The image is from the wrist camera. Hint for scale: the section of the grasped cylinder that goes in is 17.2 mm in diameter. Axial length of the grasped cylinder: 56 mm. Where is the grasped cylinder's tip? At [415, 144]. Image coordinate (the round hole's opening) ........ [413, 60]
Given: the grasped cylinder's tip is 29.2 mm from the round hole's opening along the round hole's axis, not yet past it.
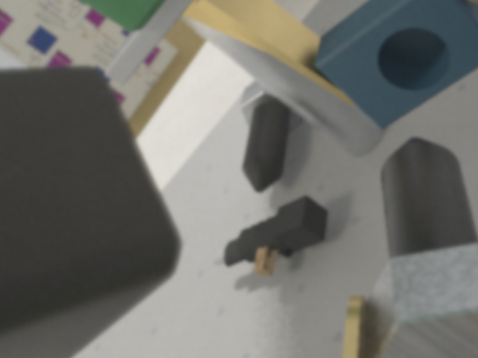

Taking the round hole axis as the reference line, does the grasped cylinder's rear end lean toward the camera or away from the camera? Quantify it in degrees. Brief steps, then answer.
If it were straight, the grasped cylinder would be seen about 39° from end-on
It's seen about 39° from end-on
Its rear end leans 39 - 39 = 0°
Final answer: 0°
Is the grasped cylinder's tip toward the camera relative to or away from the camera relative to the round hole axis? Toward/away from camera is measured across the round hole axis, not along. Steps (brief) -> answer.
Tip at [415, 144], round hole at [413, 60]
Gap along the axis ≈ 29.2 mm
Pushed straight in, it lands at [414, 74]
Its miss has a component of 14.0 px away from the camera
Scale that way ≈ 3.3 px/mm
Offset = 14.0 / 3.3 = 4.2 mm
Final answer: Away
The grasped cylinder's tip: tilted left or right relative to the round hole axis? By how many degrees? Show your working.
Tip at [415, 144]
50 mm back along its center line: [448, 331]
If it were straight, that would be at [417, 333]
The difference has a component of 31.2 px right
At about 6.08 px/mm, that's 31.2 / 6.08 = 5.1 mm
Its rear end leans asin(5.1 / 50) = 6° that way, so its tip points left
Final answer: 6° left
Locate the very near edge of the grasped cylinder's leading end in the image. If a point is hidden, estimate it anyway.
[415, 136]
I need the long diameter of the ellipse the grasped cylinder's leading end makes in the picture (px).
19
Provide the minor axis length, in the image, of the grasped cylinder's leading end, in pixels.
15
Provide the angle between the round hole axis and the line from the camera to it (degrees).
31
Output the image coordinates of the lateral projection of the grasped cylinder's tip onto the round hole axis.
[414, 129]
